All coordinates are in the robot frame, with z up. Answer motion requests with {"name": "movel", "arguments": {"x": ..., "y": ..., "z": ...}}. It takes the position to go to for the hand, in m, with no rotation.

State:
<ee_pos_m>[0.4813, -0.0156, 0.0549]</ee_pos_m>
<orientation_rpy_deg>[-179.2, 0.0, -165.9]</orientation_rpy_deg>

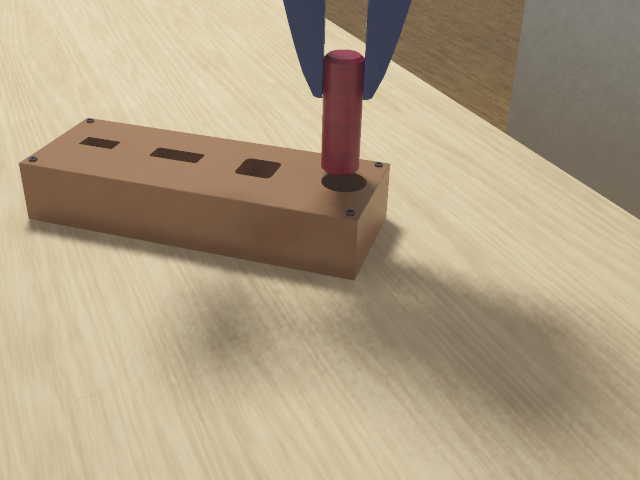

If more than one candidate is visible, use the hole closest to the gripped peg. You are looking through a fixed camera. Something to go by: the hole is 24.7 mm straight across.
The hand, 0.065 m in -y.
{"name": "movel", "arguments": {"x": 0.4813, "y": -0.0806, "z": 0.0549}}
